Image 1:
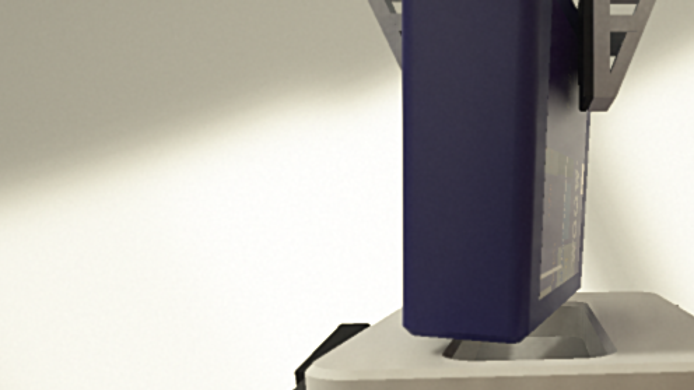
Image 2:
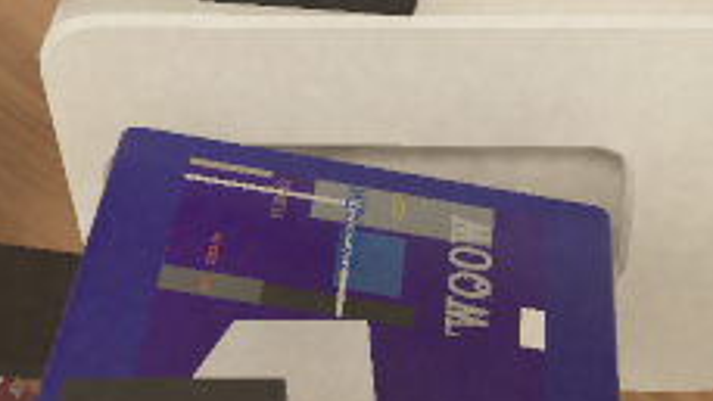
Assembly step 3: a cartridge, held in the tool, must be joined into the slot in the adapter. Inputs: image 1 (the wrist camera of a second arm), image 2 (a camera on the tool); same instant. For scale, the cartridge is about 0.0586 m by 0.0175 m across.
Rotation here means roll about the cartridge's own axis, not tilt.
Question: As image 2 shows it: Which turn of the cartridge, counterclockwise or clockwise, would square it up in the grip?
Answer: Counterclockwise

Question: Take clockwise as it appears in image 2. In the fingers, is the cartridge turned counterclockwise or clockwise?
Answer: Clockwise

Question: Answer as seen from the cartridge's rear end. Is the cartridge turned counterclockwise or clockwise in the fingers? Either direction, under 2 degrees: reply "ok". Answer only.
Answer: Clockwise
